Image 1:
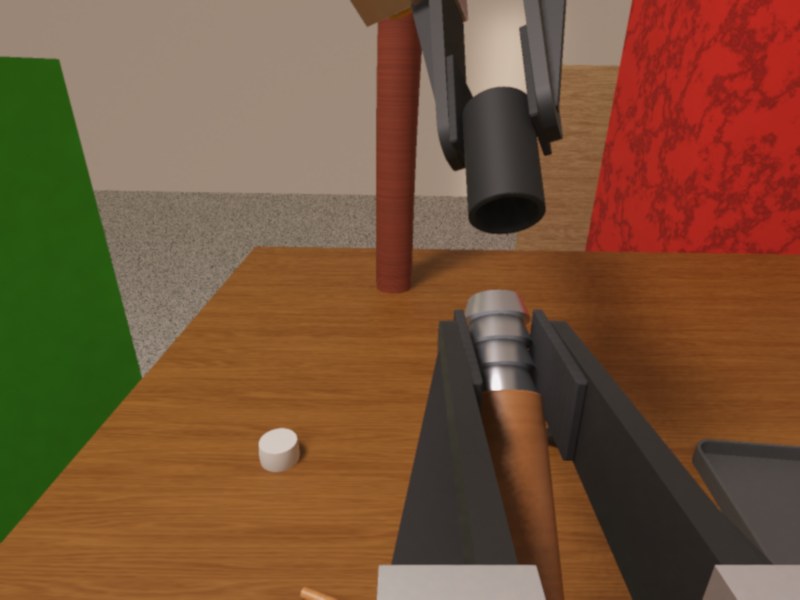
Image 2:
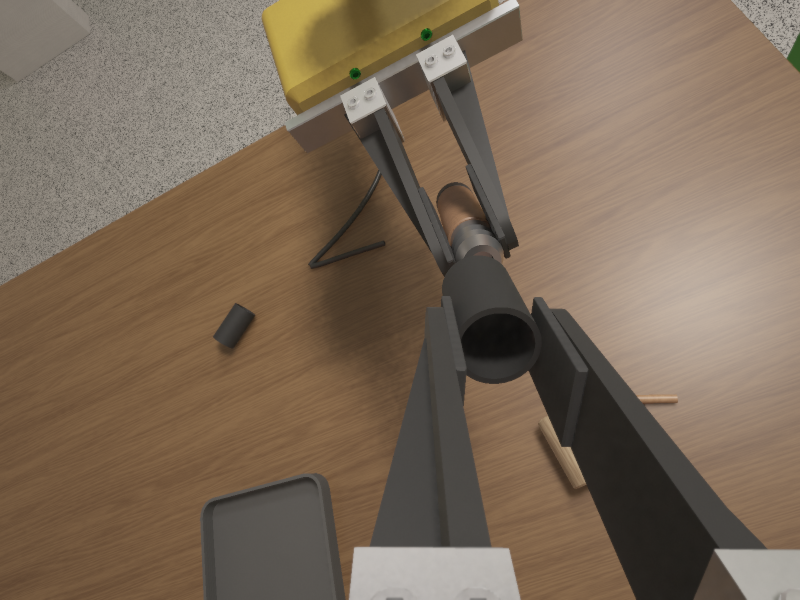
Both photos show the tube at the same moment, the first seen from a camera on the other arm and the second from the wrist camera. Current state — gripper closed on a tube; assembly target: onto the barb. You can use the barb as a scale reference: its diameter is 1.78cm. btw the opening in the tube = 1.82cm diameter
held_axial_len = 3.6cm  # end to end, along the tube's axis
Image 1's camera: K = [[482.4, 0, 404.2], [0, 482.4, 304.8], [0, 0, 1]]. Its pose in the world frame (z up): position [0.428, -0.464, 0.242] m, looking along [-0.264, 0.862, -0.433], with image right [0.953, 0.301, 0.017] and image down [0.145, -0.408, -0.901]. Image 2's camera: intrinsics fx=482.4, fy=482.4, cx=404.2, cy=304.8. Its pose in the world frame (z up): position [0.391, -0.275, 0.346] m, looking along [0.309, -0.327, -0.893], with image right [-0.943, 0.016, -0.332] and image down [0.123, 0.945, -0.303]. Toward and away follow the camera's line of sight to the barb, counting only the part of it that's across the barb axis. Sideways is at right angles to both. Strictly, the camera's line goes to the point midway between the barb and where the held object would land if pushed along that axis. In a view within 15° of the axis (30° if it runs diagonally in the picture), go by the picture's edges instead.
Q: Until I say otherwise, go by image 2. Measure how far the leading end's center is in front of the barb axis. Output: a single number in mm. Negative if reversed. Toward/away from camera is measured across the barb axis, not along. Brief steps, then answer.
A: Image 2: leading end at (476, 287), barb at (482, 263)
Image 1: leading end at (506, 215), barb at (494, 300)
Let g be the gap along the axis, d the offset away from image 2's camera, and s the offset to the right in image 2
s ≈ -4.7 mm
In image 2 it looks 6.2 mm out along the axis: 0.38 g + 0.93 d + 0.03 s = 6.2
In image 1 it looks 23.3 mm out along the axis: 0.93 g - 0.37 d + 0.06 s = 23.3
Solving: g = 24.1 mm, d = -3.0 mm
So: 3.0
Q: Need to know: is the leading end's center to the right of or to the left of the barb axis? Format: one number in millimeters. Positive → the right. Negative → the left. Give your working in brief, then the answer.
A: Leading end at (476, 287), barb at (482, 263)
Gap along the axis ≈ 24.2 mm
Pushed straight on, it lands at (466, 261)
Its miss has a component of 13.4 px to the left
Scale that way ≈ 2.86 px/mm
Offset = 13.4 / 2.86 = 4.7 mm
So: -4.7
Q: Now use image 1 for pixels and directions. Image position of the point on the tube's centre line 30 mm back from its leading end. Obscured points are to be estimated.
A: (498, 130)
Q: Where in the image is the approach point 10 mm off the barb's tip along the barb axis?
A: (491, 266)
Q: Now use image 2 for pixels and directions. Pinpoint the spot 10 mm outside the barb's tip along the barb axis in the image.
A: (486, 273)
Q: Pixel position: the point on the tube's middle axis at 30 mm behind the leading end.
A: (492, 334)
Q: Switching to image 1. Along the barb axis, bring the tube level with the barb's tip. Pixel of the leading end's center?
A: (513, 295)
